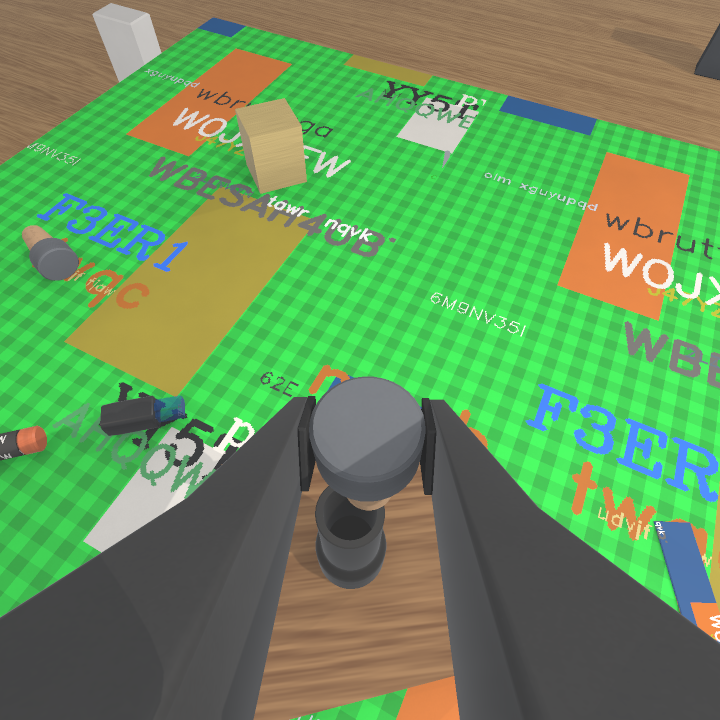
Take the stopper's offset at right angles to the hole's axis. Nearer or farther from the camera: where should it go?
farther

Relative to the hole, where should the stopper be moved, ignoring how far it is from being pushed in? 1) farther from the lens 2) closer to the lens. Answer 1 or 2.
1

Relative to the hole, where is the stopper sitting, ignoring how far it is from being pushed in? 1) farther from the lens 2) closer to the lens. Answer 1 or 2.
2

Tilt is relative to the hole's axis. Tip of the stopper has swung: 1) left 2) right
2

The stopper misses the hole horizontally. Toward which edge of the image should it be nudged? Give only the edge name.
left

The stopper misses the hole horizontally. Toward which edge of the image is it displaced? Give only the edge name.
right
